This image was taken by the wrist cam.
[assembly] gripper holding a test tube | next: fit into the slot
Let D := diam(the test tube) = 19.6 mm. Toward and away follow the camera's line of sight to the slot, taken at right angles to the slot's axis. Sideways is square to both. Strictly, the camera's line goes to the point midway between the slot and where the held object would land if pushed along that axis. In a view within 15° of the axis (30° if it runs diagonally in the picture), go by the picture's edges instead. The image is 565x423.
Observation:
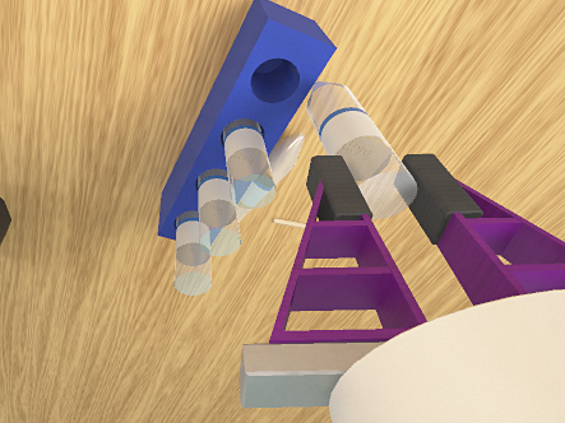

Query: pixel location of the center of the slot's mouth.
(275, 81)
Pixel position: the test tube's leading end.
(318, 85)
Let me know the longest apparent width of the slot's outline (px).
50 px
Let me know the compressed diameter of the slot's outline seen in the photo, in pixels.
43 px
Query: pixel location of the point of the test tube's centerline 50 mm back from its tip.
(355, 147)
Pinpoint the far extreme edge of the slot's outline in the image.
(284, 100)
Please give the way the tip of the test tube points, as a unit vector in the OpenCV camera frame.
[-0.01, -0.58, 0.81]
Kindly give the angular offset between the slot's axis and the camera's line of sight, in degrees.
28°
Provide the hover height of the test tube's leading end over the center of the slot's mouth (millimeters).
1.8 mm
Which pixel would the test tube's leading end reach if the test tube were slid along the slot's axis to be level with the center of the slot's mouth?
(317, 83)
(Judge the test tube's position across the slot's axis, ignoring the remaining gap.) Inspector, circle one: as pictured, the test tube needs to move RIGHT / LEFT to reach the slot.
Left
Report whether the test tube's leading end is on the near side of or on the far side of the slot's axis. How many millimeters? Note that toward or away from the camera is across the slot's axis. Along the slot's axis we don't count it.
Far side, 11.5 mm
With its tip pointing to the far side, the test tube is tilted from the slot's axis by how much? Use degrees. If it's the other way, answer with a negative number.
0
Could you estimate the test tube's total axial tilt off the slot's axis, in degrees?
0°
